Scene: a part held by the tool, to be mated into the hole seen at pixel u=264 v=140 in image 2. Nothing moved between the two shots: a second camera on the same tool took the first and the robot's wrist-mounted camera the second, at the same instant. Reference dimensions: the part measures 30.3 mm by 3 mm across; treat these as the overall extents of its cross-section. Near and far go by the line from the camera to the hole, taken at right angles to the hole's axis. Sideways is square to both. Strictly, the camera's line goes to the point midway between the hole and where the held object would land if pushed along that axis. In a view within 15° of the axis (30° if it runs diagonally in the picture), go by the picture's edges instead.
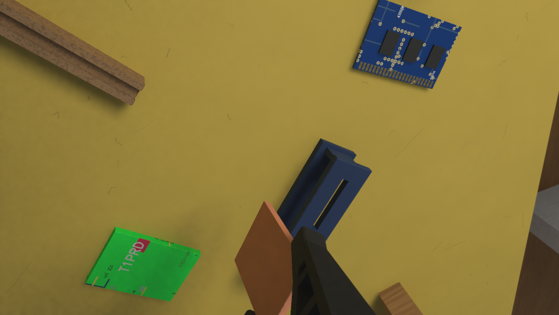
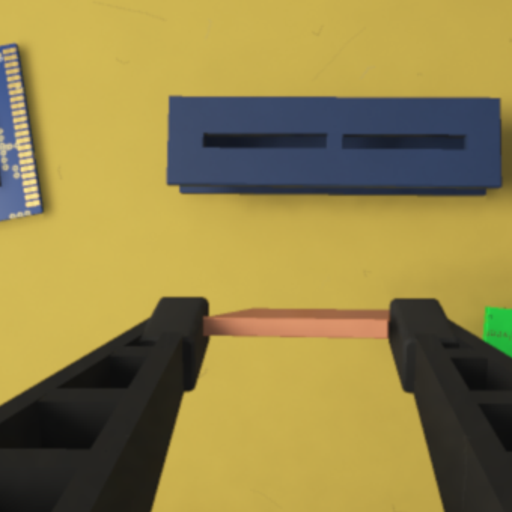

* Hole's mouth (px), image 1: [329, 205]
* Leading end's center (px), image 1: [251, 231]
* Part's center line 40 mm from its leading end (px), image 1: [284, 296]
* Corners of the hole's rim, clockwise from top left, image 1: [342, 179], [348, 181], [317, 230], [311, 228]
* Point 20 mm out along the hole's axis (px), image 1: [346, 230]
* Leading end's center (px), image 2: [320, 315]
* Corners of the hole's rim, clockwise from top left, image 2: [203, 132], [327, 133], [327, 148], [202, 147]
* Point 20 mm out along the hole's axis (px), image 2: [258, 123]
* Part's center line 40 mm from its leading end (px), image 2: [296, 326]
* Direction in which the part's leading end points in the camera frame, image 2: [0.12, 0.09, 0.99]
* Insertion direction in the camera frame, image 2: [0.03, 0.09, 1.00]
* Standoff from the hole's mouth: 17.4 mm
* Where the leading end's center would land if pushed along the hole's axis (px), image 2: [320, 312]
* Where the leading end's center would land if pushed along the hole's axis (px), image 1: [242, 207]
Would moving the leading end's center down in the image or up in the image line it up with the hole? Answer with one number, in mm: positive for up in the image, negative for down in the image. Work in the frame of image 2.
42.5
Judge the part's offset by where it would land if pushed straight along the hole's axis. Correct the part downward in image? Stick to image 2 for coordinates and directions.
No
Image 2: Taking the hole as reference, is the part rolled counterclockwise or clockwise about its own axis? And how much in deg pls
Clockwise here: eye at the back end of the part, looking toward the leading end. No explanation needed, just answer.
0 deg
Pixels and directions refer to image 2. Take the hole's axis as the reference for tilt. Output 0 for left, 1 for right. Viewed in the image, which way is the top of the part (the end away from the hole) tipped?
0
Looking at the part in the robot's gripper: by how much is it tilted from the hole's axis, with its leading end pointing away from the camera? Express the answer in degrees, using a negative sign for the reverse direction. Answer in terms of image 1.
3
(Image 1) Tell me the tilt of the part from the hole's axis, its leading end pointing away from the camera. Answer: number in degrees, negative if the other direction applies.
3
